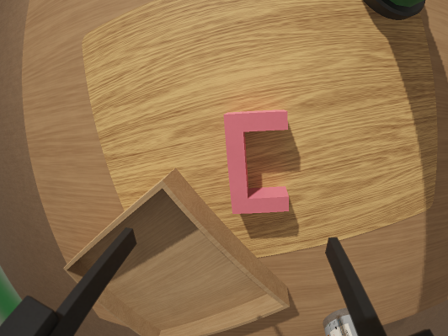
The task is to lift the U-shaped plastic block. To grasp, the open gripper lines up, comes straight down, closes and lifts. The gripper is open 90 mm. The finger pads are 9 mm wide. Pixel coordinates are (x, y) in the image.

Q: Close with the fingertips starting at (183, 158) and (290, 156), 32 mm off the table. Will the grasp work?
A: No
